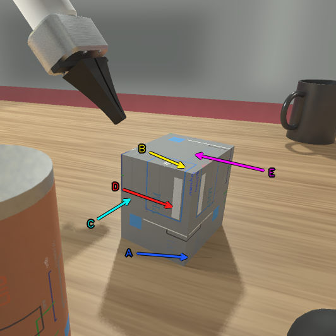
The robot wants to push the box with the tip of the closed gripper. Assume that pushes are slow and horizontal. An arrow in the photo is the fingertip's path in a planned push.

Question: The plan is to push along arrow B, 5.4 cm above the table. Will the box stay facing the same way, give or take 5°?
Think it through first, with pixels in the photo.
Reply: The push goes from [150, 152] to [183, 166].
In the photo, it goes mostly right.
The center of mass is at [176, 192]. Projected to the push's height, it's at [177, 180].
The push's line passes above the center of mass.
Pushing right, above the center of mass, turns it clockwise.
Answer: No.
